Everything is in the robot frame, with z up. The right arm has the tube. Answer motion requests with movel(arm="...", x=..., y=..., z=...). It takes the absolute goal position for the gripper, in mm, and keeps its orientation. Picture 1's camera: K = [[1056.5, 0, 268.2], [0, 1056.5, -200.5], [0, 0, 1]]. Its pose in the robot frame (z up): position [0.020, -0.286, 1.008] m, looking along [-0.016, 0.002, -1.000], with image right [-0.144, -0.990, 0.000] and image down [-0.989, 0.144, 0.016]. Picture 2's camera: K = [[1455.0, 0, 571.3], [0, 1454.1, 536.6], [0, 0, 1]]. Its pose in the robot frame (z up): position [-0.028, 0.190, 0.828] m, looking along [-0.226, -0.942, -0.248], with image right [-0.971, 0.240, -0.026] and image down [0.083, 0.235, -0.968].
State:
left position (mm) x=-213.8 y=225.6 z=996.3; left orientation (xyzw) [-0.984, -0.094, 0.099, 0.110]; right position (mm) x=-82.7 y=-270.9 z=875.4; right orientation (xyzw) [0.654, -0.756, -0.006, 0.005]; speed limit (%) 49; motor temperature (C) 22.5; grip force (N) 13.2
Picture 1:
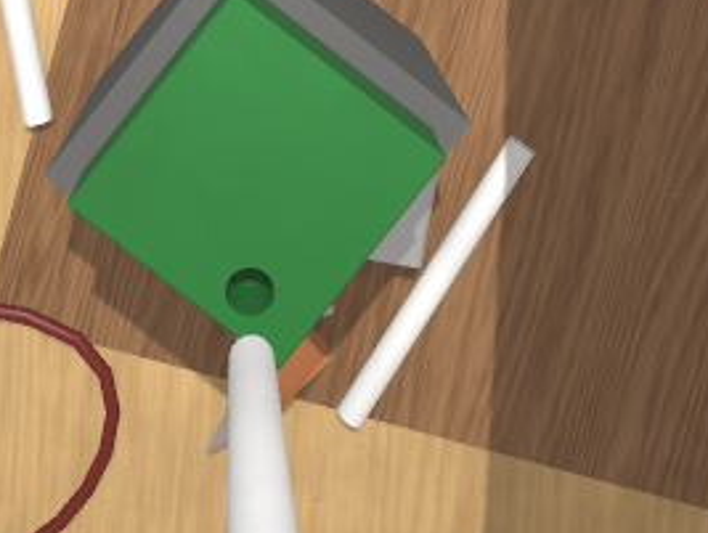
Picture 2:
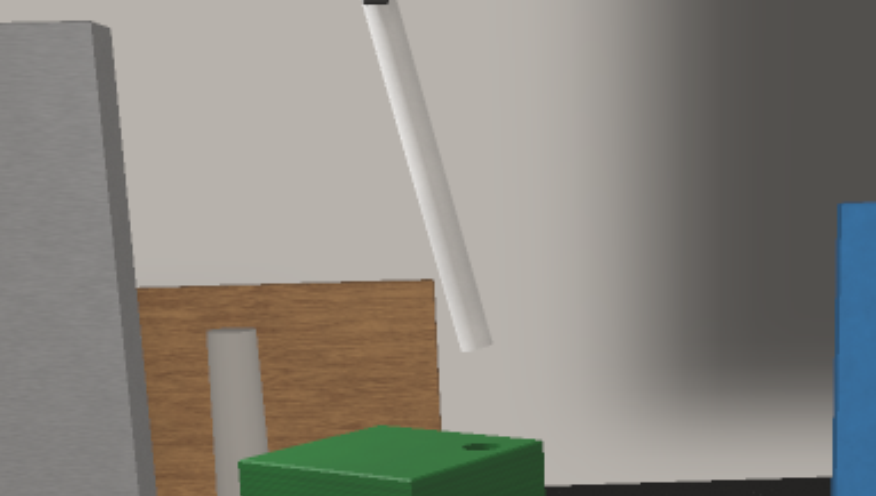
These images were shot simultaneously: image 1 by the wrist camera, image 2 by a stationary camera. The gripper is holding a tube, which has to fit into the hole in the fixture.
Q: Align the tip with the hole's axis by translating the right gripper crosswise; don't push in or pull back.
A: movel(arm="right", x=-82.5, y=-270.0, z=875.4)
